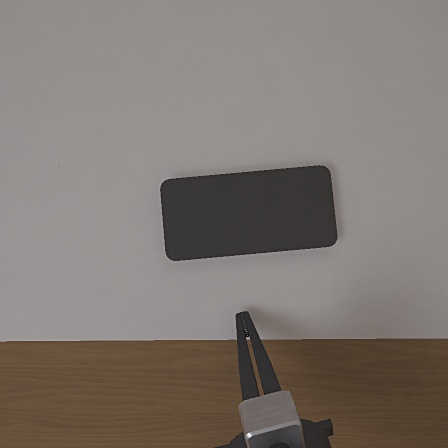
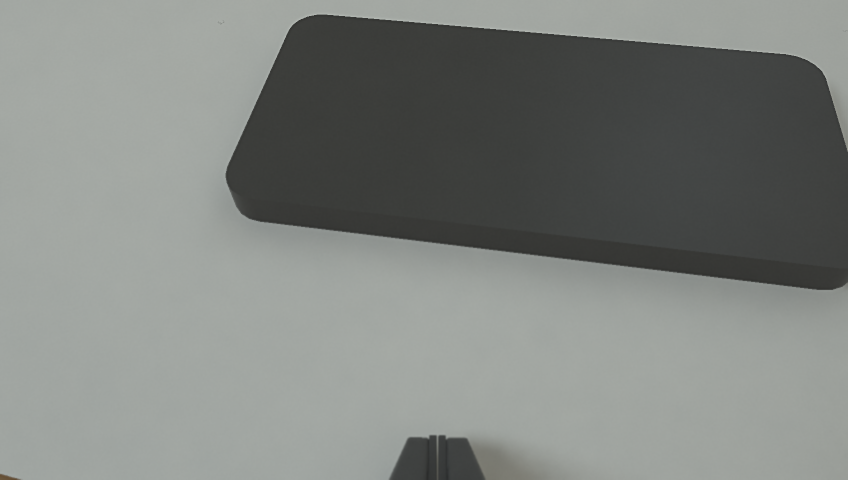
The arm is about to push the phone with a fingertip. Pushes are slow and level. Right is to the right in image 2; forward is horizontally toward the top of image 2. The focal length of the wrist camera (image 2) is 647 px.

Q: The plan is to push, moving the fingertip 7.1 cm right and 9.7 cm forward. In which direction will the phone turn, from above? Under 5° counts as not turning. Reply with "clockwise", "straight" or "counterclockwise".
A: counterclockwise
